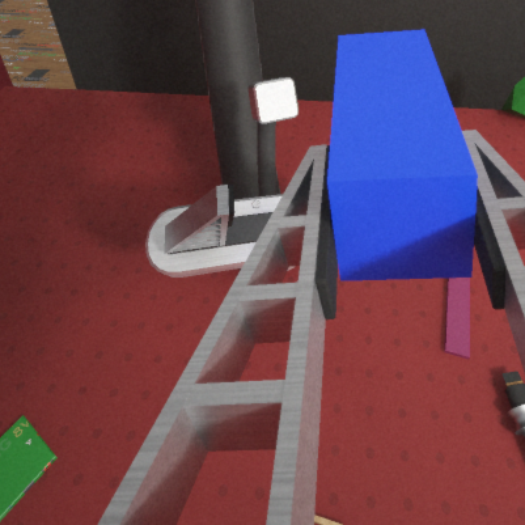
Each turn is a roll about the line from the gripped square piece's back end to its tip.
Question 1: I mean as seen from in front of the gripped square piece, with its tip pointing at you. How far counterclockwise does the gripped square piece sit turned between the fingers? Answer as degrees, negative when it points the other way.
3
